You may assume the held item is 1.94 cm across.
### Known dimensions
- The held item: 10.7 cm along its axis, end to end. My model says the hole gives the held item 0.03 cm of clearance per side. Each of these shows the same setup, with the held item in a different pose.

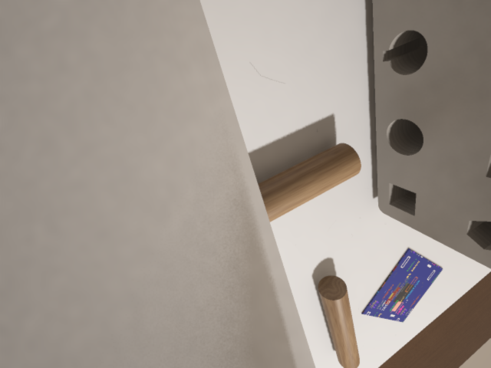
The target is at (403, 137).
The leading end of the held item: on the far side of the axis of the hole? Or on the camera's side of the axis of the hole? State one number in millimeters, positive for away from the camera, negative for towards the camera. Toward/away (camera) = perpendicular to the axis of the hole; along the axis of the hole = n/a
12.1

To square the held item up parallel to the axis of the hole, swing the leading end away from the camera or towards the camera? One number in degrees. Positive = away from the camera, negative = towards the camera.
0.0
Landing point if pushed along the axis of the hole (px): (383, 140)

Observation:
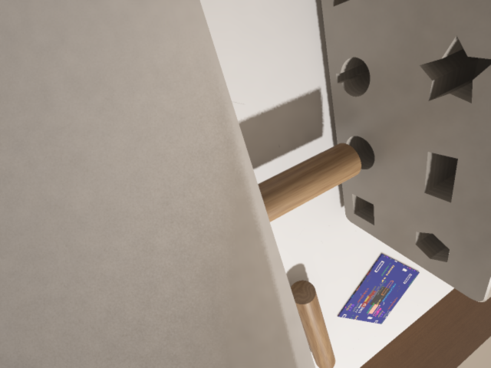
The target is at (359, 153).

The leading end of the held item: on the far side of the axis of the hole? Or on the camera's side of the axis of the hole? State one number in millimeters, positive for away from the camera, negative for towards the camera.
0.0

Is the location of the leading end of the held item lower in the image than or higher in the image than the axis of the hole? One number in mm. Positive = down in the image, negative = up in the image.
0.0

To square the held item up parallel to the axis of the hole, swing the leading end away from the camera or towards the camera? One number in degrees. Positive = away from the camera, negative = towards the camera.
0.0
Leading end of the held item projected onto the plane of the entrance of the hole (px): (359, 153)

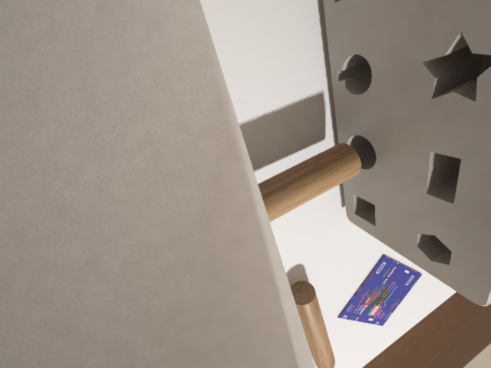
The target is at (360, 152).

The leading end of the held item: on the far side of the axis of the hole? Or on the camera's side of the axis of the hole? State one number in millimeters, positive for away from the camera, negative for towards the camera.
2.1

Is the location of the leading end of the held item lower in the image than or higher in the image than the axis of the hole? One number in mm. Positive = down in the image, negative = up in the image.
0.0

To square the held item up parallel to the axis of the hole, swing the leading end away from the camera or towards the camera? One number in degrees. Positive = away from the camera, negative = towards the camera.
-0.7
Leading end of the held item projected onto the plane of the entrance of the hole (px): (358, 153)

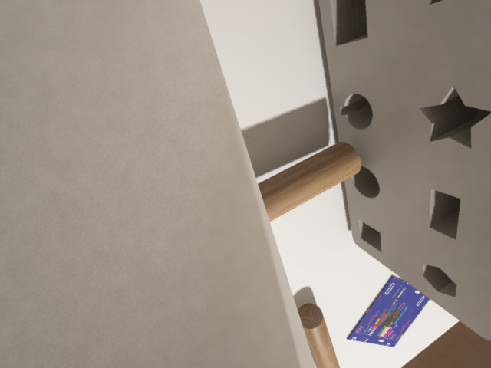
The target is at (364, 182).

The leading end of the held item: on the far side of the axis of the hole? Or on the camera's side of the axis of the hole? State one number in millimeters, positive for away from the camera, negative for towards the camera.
-5.2

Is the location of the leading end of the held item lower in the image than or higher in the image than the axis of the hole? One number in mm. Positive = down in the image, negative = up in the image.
-15.9

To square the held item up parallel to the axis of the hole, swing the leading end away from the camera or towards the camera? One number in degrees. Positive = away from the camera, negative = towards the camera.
-1.2
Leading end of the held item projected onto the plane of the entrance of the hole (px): (354, 154)

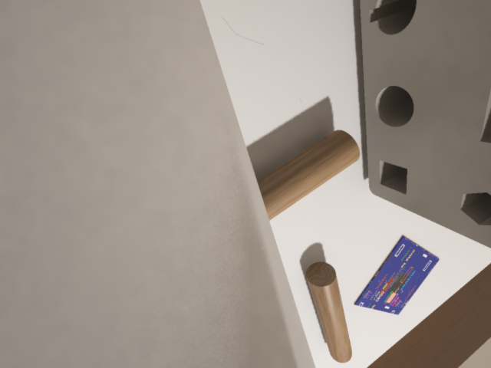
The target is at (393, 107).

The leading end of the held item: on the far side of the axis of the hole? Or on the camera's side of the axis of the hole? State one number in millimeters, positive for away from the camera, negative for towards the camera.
15.9

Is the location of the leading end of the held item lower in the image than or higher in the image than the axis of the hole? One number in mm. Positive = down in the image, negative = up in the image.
6.9

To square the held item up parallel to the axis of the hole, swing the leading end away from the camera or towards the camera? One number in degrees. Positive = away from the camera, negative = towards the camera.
4.0
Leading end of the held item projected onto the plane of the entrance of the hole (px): (375, 130)
